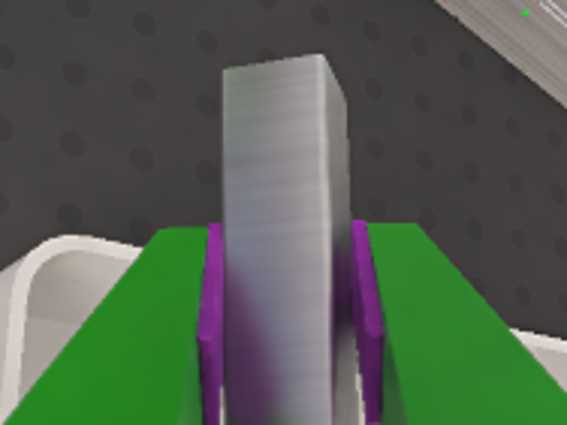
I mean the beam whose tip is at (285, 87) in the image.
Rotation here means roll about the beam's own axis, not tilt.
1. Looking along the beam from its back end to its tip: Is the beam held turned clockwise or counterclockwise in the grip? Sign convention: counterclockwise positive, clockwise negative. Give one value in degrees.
+15
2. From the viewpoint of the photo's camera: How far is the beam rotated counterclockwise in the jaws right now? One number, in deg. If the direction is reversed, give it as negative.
+15
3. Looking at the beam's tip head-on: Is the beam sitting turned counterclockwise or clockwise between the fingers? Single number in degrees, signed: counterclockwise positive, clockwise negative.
-15
